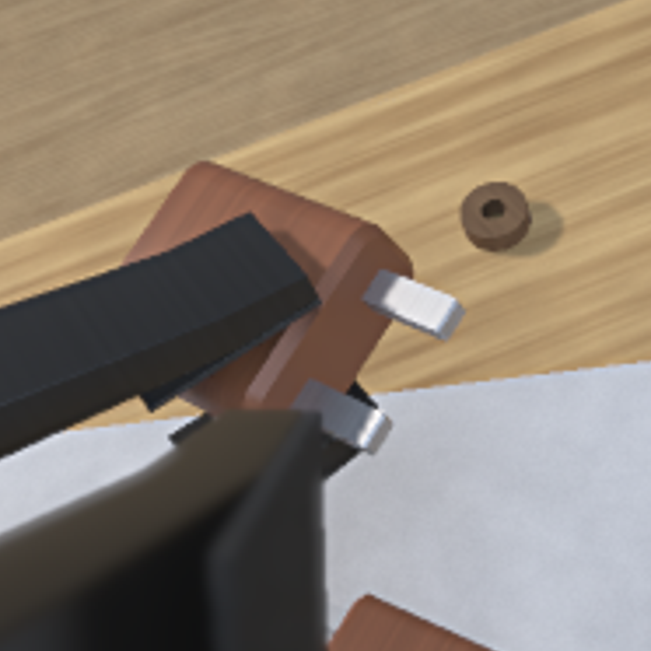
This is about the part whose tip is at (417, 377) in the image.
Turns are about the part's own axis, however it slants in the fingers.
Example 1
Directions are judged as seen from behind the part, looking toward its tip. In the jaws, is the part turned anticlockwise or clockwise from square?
clockwise
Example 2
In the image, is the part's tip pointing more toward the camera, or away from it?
toward
